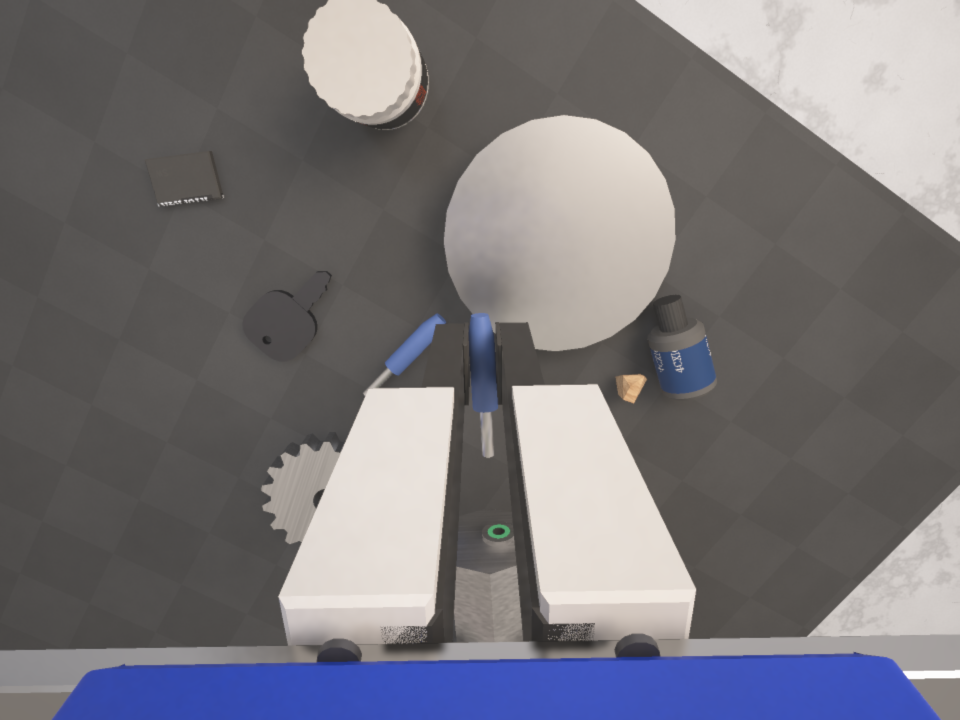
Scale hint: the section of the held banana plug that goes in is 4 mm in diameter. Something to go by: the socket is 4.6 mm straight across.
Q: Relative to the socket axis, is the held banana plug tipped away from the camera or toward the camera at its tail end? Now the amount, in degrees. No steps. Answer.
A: 0°
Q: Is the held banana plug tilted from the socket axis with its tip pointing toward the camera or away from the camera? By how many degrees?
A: 0°
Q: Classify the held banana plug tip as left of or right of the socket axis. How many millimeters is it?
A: 2.0 mm left
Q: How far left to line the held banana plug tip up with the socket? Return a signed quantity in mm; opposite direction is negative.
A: -2.0
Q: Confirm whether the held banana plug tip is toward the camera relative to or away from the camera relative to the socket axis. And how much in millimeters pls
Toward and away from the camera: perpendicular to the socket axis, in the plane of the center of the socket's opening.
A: 0.5 mm toward
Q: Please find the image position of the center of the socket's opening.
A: (498, 531)
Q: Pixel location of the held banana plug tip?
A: (488, 456)
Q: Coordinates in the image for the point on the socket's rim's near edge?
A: (499, 535)
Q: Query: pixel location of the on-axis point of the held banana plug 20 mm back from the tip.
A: (485, 401)
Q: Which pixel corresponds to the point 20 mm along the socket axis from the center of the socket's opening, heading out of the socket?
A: (495, 482)
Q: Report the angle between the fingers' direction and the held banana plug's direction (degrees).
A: 93
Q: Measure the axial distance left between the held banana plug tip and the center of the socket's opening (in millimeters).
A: 30.7
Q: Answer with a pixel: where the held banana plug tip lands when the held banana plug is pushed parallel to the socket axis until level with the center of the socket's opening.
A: (493, 532)
